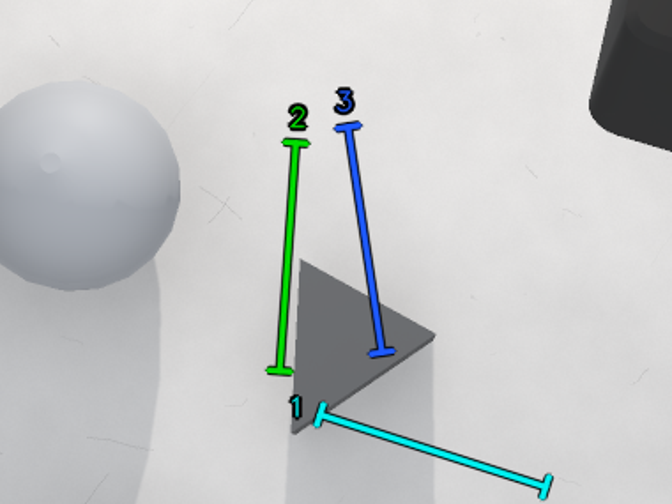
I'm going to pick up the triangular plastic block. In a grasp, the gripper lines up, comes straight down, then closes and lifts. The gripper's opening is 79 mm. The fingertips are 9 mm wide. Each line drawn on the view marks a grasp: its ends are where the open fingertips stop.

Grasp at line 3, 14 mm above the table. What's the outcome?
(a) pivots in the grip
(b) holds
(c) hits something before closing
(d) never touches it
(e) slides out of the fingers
c
